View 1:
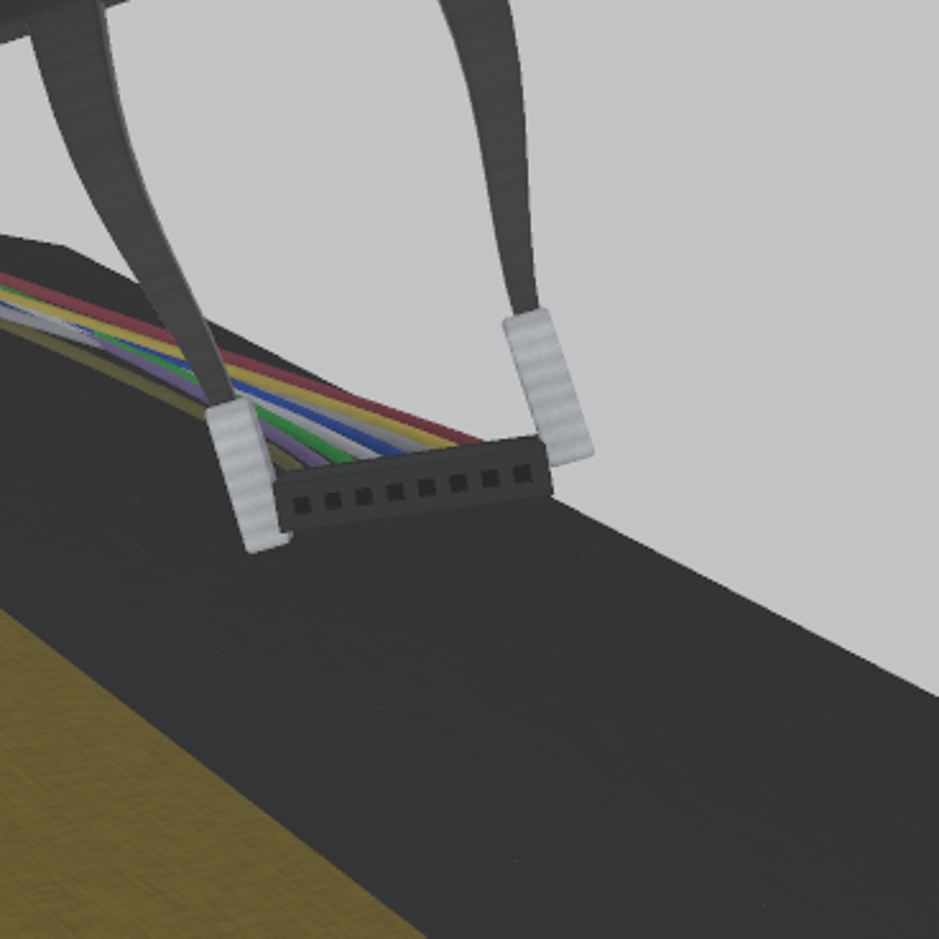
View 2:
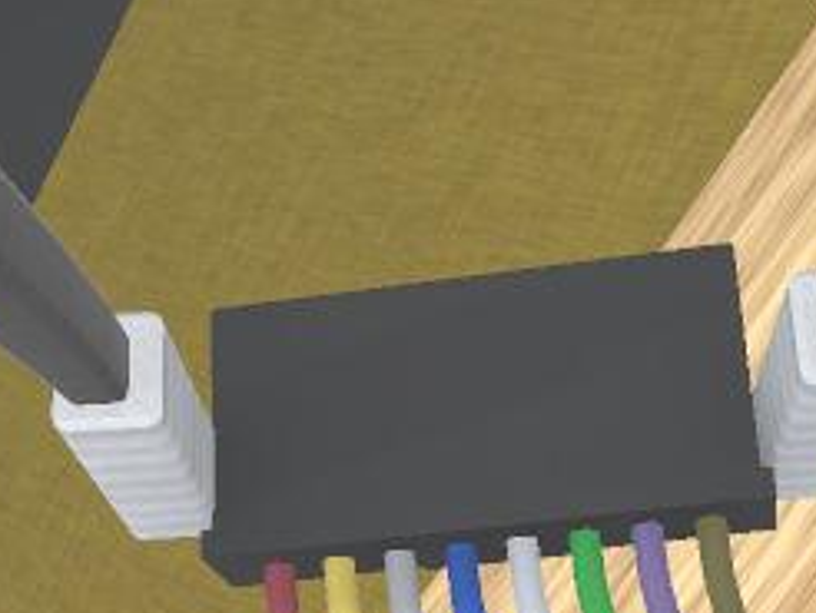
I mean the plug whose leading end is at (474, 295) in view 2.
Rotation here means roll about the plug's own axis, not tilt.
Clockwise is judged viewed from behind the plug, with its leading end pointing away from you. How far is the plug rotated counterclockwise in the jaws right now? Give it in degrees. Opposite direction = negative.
+8
